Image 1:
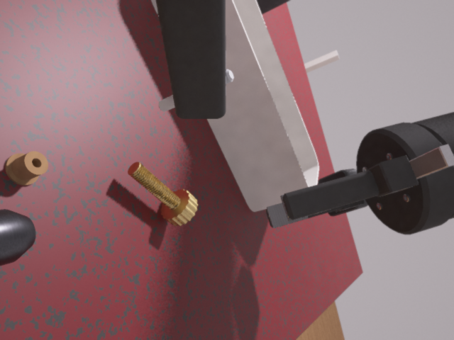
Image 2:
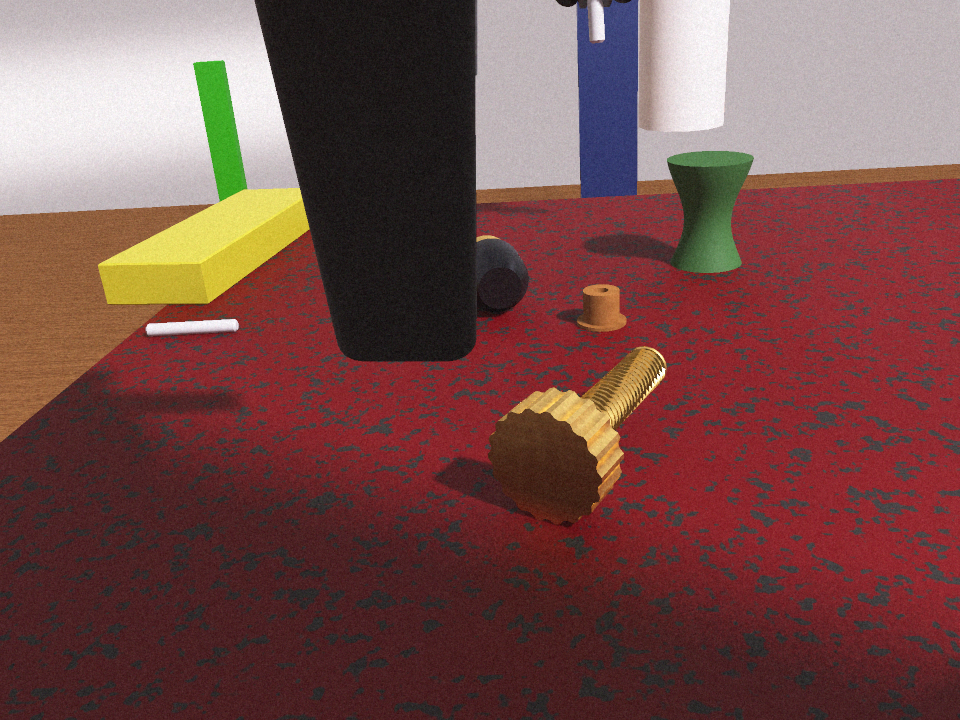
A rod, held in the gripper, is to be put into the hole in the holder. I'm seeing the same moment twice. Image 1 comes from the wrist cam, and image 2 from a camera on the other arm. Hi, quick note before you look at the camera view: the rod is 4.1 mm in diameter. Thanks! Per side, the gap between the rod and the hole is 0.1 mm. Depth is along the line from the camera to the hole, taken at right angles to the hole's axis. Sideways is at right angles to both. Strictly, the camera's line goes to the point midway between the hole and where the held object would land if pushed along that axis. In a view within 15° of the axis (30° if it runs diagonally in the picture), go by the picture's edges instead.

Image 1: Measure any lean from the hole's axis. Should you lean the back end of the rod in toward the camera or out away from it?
away
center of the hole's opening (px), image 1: (36, 162)
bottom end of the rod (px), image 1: (161, 106)
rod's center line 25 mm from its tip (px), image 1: (219, 79)
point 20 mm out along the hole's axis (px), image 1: (67, 148)
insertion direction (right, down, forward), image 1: [-0.86, 0.28, 0.41]
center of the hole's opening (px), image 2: (601, 290)
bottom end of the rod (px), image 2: (597, 42)
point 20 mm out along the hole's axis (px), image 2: (600, 224)
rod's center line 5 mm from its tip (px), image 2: (596, 22)
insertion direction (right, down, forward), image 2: [0.07, 0.92, 0.40]
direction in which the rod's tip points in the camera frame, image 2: [0.10, 0.94, 0.34]
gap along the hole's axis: 69.0 mm
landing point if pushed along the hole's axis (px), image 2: (600, 290)
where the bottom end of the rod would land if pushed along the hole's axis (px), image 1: (38, 163)

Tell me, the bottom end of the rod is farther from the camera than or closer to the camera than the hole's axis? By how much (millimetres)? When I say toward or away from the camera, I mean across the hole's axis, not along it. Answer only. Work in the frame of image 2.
closer, 0.6 mm

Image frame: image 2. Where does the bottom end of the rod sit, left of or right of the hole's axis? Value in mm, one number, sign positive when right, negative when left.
-0.2
